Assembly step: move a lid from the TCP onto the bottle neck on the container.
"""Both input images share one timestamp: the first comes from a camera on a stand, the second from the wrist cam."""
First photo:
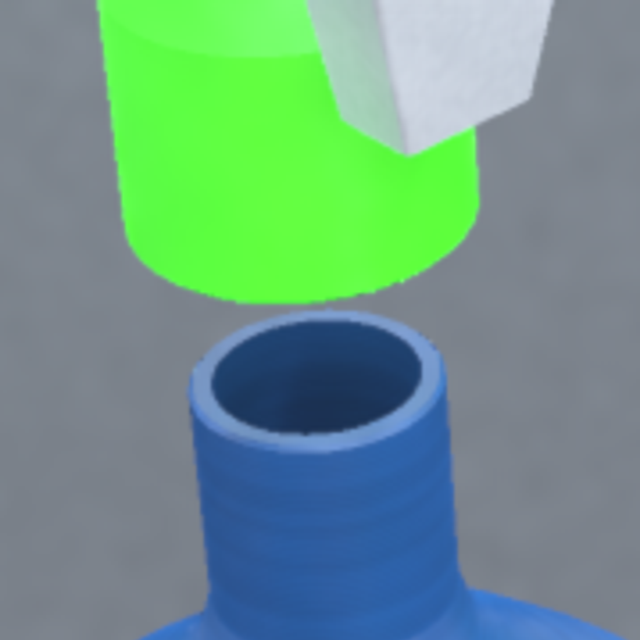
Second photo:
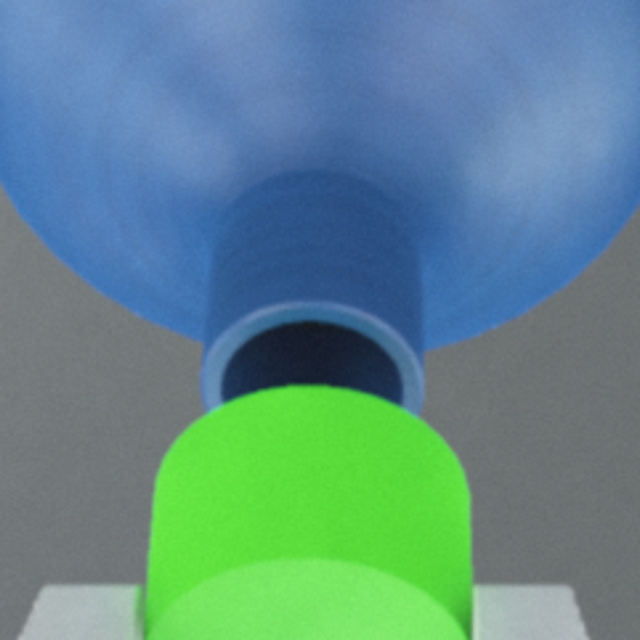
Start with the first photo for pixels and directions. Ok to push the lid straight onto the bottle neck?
Yes. It's lined up and straight, so guide it straight on.
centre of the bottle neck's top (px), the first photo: (316, 376)
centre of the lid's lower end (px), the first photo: (302, 213)
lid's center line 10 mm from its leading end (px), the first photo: (286, 46)
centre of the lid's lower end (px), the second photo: (312, 503)
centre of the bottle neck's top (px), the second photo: (312, 392)
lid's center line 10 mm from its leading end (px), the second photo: (309, 620)
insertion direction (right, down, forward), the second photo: [0.00, -0.74, 0.67]
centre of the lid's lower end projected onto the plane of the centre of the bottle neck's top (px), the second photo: (315, 394)
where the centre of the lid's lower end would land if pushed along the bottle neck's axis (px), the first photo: (316, 373)
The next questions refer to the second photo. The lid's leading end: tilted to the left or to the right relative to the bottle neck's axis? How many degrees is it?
0°
